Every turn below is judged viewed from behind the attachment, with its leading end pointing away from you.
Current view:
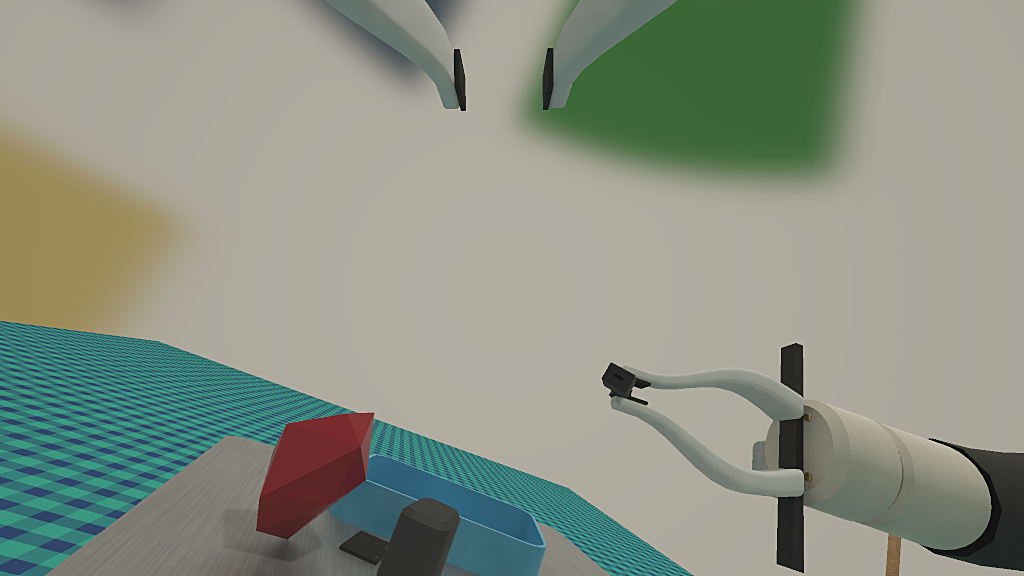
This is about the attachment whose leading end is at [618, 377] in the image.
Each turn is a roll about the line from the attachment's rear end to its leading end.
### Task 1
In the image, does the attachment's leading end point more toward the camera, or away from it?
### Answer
toward

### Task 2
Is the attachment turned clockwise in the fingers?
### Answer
no
